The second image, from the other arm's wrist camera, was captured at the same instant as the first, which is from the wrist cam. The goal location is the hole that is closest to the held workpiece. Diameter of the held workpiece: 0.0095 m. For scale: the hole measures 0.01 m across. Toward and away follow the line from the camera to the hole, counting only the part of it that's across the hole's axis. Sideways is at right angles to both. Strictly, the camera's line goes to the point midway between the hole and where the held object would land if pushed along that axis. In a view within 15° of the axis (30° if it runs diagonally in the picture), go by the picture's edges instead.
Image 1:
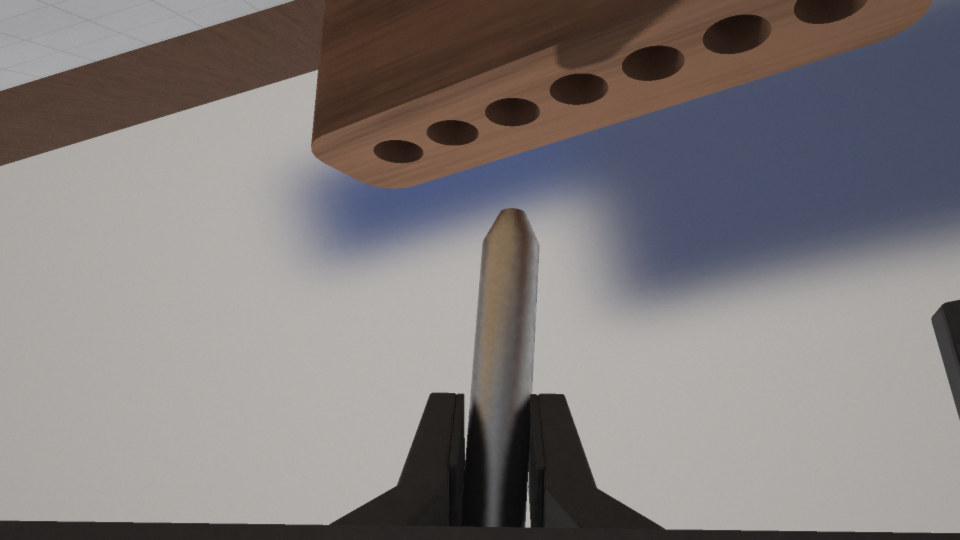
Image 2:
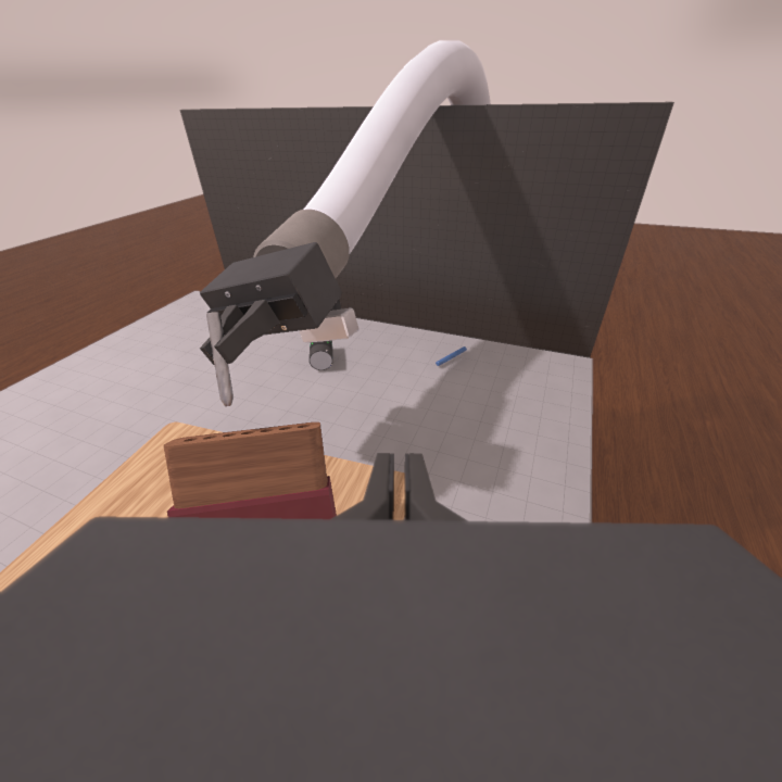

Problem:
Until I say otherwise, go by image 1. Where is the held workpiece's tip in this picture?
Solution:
(512, 213)
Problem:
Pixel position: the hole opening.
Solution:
(512, 112)
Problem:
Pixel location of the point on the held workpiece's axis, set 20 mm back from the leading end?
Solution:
(505, 327)
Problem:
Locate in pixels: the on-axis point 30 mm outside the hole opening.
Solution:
(512, 269)
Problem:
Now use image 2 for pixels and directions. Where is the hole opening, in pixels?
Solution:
(229, 435)
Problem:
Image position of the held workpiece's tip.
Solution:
(228, 406)
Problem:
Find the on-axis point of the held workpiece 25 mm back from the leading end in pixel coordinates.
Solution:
(222, 372)
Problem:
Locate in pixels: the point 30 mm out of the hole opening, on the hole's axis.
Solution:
(223, 394)
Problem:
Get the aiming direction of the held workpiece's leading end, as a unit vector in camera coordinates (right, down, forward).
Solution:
[0.13, 0.99, 0.07]
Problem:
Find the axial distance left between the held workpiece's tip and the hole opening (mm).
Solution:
21.1
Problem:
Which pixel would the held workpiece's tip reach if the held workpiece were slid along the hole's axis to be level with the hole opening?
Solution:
(232, 434)
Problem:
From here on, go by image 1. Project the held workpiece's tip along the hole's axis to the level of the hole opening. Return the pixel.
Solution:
(512, 103)
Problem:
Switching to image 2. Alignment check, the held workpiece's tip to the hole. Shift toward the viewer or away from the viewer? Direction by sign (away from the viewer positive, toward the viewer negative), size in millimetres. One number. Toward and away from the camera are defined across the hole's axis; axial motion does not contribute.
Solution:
-1.9
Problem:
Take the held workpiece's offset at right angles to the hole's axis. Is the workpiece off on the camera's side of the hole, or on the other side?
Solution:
the other side
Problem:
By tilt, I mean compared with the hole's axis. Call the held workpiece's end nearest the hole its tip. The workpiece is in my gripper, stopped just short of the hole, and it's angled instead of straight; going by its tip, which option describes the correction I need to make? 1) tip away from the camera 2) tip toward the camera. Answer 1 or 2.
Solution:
1
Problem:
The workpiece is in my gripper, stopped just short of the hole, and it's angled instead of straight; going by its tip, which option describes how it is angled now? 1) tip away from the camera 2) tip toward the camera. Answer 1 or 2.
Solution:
2
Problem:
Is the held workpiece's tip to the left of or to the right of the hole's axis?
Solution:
right
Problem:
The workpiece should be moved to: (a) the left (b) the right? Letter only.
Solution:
a
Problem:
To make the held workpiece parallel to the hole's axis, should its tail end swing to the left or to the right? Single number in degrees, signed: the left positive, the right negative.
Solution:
-1
